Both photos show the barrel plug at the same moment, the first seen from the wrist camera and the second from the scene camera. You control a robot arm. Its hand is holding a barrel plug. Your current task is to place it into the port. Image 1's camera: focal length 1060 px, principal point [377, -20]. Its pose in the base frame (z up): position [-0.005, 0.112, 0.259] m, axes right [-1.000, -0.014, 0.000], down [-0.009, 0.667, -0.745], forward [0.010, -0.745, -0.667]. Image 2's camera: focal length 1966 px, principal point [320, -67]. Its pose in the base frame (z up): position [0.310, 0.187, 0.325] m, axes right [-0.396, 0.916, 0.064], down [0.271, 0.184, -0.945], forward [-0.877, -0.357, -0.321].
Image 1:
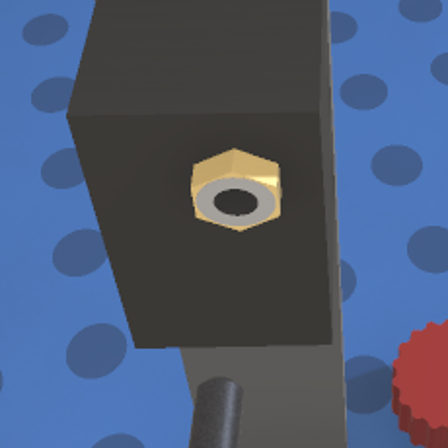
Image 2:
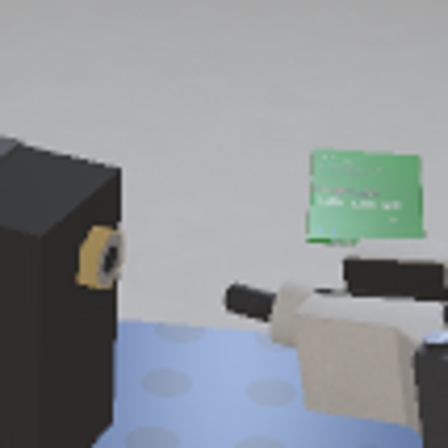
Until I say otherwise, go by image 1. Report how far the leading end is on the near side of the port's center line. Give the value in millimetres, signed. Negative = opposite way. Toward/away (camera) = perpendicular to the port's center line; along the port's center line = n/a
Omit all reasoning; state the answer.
-1.3

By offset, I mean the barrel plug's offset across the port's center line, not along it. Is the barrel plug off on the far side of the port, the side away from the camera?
Yes

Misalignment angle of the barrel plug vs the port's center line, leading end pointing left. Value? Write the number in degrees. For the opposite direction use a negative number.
-1
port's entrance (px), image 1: [236, 202]
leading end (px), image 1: [220, 384]
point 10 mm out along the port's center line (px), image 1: [229, 268]
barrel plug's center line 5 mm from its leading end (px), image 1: [215, 427]
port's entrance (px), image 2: [110, 259]
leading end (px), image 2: [228, 296]
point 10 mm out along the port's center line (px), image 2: [157, 272]
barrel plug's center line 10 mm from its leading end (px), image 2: [277, 309]
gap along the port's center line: 24.6 mm
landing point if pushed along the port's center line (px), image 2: [110, 266]
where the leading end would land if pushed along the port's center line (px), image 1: [237, 208]
